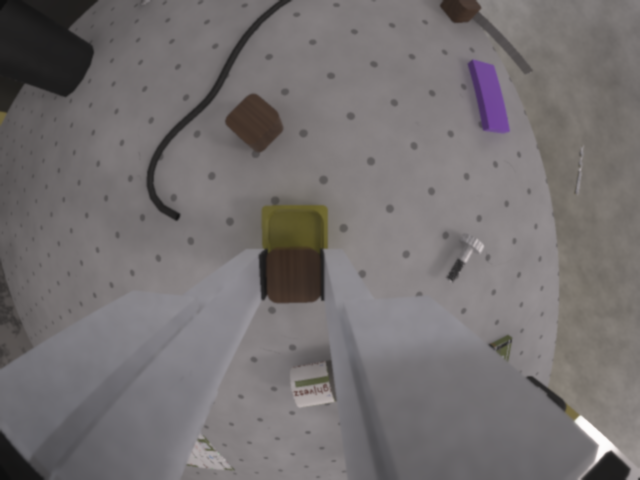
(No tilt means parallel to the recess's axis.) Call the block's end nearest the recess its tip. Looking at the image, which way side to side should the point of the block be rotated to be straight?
Right
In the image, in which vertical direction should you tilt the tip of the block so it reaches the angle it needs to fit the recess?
Up
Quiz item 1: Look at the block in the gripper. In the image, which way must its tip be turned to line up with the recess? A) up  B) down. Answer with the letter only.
A
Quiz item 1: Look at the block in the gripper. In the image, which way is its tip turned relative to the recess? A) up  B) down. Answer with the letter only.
B
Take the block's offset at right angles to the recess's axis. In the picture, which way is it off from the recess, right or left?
left
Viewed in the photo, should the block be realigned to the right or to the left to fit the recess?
Right
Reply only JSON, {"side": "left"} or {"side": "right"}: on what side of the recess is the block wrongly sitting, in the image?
{"side": "left"}
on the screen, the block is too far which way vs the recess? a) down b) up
a
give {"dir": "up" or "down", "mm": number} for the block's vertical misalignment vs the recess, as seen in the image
{"dir": "down", "mm": 17.3}
